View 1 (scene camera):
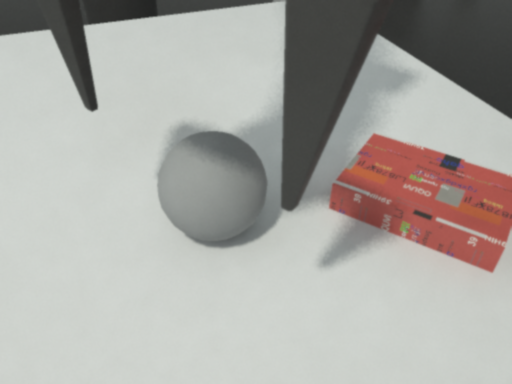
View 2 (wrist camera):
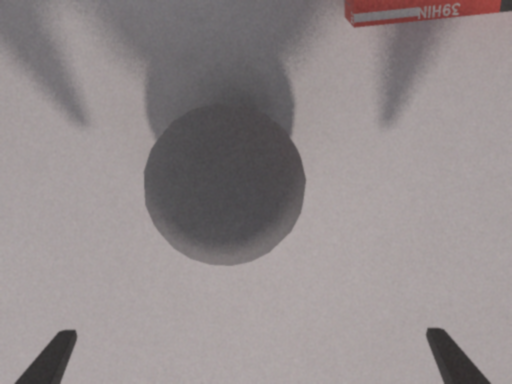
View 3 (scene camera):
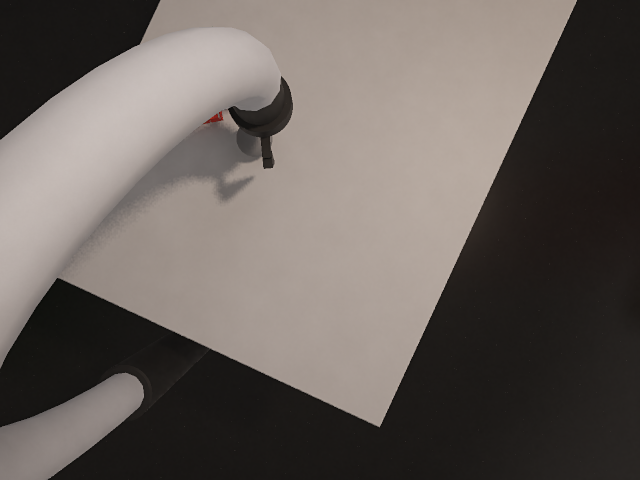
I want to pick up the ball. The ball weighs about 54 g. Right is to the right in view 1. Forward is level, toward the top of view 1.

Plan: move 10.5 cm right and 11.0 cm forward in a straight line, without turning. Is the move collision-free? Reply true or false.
true
